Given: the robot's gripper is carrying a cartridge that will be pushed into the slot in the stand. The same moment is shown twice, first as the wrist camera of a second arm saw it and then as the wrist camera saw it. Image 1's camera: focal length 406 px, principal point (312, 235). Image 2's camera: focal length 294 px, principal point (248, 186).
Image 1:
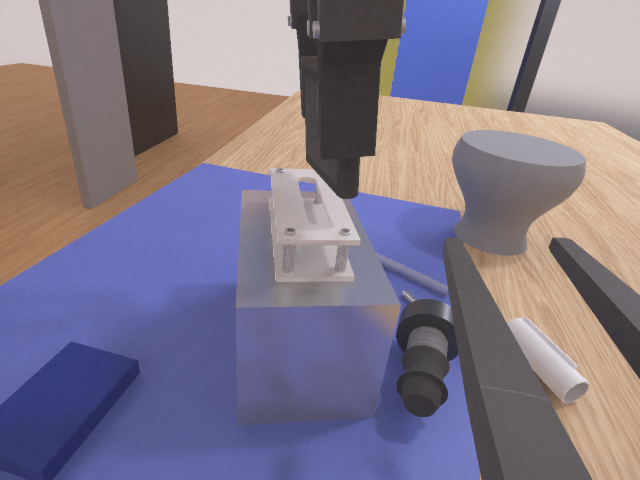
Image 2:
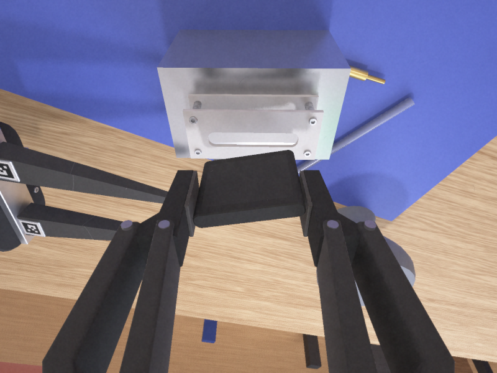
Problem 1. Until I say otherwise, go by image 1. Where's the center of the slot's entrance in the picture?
(312, 198)
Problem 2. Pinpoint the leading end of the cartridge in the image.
(329, 176)
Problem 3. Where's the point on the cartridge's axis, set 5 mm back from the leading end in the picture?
(329, 167)
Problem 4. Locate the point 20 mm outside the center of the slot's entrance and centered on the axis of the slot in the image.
(316, 159)
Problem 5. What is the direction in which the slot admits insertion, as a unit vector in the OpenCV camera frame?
[-0.08, 0.87, 0.49]
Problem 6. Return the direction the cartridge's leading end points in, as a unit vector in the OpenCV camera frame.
[0.01, 0.87, 0.49]
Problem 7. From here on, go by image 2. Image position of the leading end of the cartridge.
(248, 161)
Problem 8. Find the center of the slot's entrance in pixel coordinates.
(253, 140)
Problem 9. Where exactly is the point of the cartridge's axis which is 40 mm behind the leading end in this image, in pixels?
(248, 206)
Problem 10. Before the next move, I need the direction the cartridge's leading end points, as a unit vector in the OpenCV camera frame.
[0.00, -0.62, 0.78]
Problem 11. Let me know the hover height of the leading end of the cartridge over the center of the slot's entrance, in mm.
12 mm
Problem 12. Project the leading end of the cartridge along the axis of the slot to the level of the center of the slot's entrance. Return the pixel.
(249, 149)
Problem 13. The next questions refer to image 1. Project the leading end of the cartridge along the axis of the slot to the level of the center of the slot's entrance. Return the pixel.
(327, 200)
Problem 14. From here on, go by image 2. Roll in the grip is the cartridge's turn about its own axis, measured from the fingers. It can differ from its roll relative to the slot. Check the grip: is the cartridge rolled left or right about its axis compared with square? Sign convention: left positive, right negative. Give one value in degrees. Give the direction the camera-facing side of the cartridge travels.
10
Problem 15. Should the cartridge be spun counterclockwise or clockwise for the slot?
Clockwise
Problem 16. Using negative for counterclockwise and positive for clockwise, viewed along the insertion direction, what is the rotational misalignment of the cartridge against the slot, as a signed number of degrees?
-10°
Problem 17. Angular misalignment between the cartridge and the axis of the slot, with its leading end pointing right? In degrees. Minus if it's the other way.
-1
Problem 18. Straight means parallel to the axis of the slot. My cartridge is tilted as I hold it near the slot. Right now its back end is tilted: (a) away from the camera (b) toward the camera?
b
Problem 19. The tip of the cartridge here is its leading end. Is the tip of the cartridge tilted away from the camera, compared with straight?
Yes
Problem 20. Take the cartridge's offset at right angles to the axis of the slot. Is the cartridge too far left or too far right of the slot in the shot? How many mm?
Left, 2 mm
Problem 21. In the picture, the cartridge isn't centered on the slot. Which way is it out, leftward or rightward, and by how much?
Leftward, 2 mm
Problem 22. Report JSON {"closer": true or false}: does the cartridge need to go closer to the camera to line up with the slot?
{"closer": true}
